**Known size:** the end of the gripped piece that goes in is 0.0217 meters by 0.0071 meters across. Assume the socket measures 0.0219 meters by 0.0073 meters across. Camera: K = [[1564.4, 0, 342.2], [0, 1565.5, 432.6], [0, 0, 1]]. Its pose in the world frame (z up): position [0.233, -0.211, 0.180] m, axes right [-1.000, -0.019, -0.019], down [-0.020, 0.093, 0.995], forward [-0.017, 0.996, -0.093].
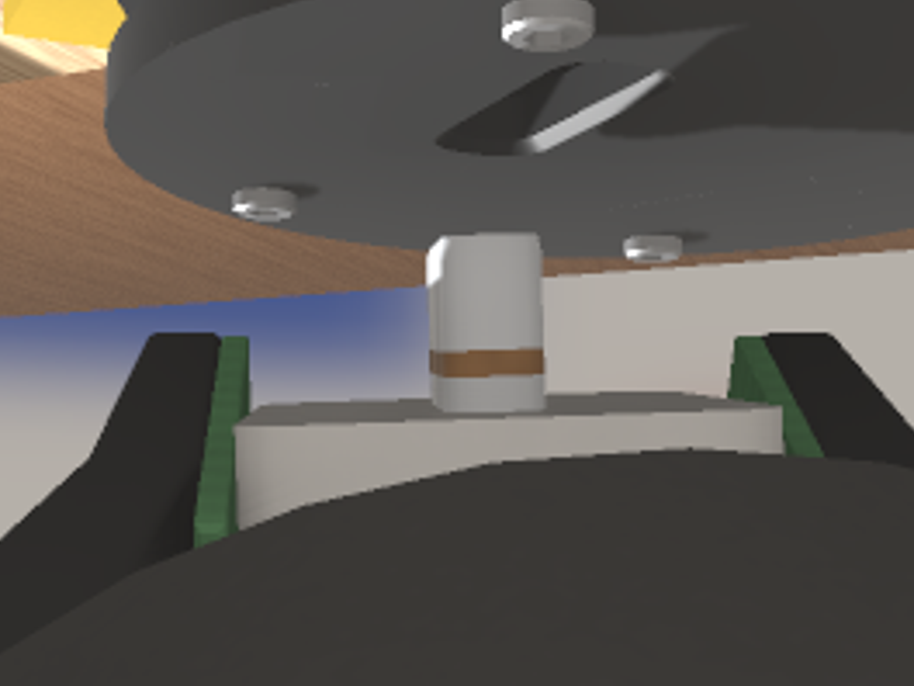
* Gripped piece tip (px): (479, 243)
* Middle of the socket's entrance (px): (546, 113)
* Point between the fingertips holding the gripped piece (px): (485, 454)
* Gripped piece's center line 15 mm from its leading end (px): (485, 441)
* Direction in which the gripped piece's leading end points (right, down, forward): [-0.03, -1.00, -0.06]
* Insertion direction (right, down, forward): [0.02, -1.00, 0.09]
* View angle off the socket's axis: 73°
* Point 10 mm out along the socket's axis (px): (545, 248)
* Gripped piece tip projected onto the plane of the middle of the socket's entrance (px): (480, 131)
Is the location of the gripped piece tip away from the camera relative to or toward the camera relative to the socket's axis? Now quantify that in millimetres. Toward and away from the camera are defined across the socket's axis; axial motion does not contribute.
Away, 4.4 mm
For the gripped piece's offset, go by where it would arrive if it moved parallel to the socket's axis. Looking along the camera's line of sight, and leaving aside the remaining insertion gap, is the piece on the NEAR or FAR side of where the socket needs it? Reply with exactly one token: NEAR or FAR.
FAR
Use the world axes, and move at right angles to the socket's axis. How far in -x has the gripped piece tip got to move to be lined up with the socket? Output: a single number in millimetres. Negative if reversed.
4.3
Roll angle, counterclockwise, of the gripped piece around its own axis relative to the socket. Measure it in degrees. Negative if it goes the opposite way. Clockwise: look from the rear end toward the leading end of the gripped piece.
22
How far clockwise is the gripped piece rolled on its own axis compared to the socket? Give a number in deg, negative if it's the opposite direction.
-22
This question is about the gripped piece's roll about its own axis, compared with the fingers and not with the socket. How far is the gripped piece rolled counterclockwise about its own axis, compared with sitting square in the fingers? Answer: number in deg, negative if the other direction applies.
0
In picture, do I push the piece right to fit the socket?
Yes
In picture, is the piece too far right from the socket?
No
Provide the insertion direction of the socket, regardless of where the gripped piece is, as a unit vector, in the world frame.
[0.00, 0.00, -1.00]
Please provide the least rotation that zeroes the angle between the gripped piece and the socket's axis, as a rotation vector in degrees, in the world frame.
[9, 3, 0]
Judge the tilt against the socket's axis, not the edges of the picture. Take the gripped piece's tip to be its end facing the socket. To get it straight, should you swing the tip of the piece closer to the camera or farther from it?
farther
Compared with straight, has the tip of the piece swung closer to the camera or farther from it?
closer
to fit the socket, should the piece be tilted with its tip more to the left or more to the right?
right
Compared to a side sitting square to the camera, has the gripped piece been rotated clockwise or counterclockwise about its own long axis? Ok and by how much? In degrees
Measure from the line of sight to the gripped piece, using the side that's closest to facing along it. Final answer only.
Clockwise, 5°
